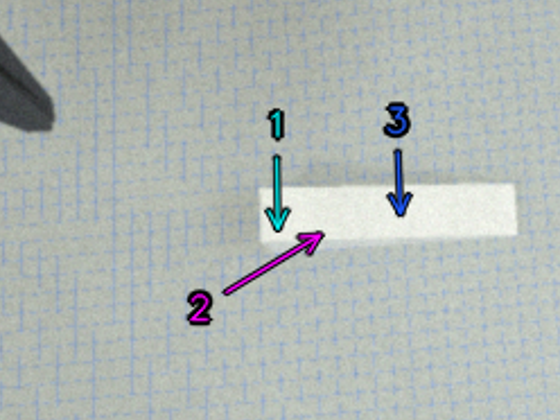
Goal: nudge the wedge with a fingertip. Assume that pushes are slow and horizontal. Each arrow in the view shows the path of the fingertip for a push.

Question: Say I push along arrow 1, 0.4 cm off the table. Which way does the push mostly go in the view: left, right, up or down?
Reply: down

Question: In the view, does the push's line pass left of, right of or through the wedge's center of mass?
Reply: Left of it

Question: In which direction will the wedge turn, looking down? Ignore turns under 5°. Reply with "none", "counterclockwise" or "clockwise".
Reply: counterclockwise
